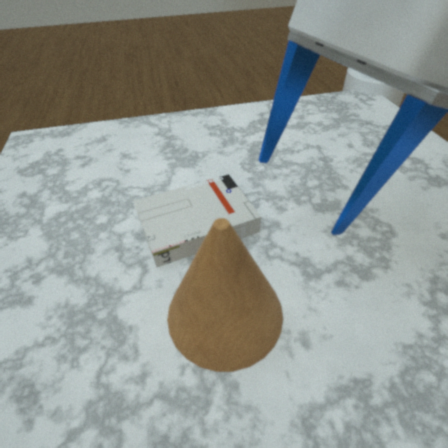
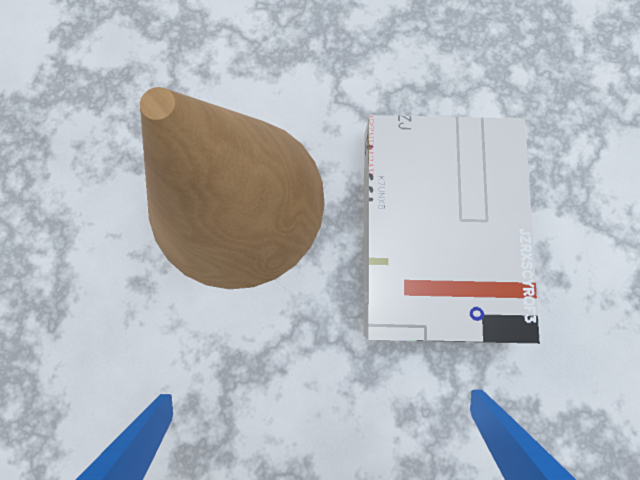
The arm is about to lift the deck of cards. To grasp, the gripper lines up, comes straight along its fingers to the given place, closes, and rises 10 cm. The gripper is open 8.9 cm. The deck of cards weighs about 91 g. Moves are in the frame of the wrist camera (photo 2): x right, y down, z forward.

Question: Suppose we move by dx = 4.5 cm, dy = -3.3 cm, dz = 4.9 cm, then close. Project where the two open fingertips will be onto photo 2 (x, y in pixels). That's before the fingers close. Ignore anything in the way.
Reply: (321, 278) and (532, 276)

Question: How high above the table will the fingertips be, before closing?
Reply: 0.8 cm

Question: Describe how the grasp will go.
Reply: It's held firmly, and lifts cleanly.
